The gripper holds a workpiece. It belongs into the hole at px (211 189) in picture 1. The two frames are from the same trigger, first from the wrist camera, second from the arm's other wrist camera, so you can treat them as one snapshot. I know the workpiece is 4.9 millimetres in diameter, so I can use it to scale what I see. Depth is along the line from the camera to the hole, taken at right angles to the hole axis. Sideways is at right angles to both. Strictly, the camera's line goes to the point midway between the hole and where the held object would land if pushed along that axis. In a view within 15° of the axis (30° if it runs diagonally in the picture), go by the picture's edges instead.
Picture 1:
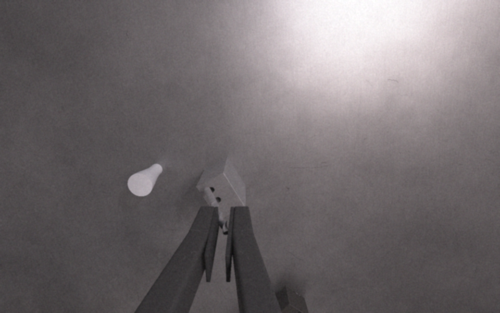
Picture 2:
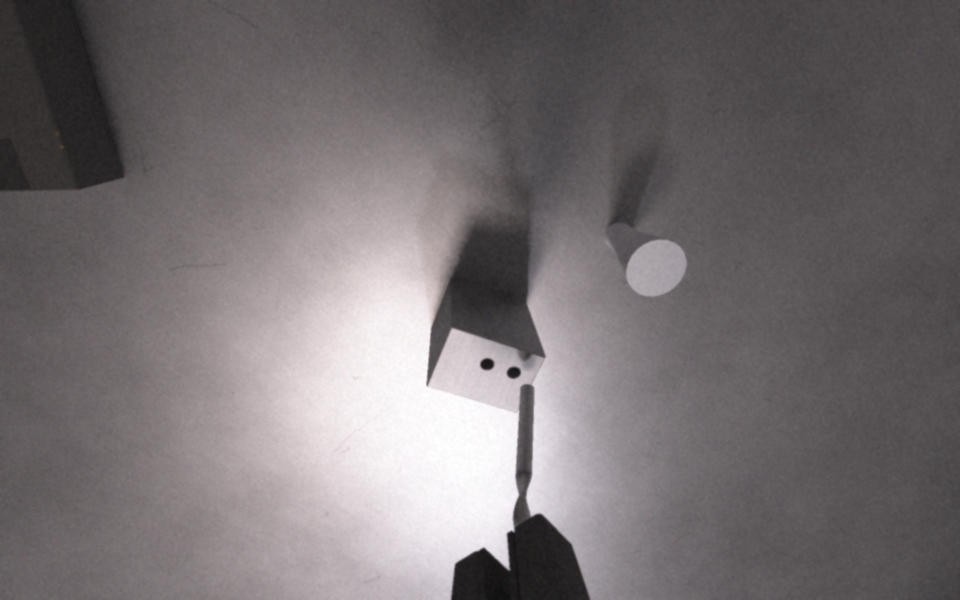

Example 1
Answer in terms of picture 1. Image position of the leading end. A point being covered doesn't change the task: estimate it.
[207, 189]

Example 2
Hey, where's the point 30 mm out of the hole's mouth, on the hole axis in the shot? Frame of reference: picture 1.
[205, 207]

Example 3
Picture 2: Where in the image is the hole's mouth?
[513, 372]

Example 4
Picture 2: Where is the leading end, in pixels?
[527, 387]

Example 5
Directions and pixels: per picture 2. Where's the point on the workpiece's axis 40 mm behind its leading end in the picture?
[522, 500]

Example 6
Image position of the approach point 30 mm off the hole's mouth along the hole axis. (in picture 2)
[526, 428]

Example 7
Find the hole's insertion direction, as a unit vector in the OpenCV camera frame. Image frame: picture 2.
[-0.05, -0.40, 0.92]

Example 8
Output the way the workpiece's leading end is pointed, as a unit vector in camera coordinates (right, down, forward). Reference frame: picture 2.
[0.12, -0.62, 0.77]

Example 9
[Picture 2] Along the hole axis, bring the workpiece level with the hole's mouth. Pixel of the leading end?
[524, 375]

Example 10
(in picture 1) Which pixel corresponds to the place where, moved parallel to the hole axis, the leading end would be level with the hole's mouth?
[208, 186]

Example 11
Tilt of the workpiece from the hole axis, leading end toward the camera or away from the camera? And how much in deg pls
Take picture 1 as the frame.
away, 11.6°

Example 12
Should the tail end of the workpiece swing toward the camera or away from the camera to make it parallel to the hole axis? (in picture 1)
away

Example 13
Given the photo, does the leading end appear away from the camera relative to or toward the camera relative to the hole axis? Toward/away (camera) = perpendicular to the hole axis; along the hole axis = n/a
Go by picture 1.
toward

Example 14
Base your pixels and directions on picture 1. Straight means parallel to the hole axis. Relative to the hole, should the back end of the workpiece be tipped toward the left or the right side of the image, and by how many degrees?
Toward the left side, 13.9 degrees

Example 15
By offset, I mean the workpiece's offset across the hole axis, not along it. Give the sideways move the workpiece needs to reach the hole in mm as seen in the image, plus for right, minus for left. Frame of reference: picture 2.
-3 mm

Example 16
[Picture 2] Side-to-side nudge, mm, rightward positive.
-3 mm

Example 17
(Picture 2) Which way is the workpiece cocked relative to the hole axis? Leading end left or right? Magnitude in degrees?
right, 12.8°

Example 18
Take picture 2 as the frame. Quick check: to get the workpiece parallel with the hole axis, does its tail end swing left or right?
right
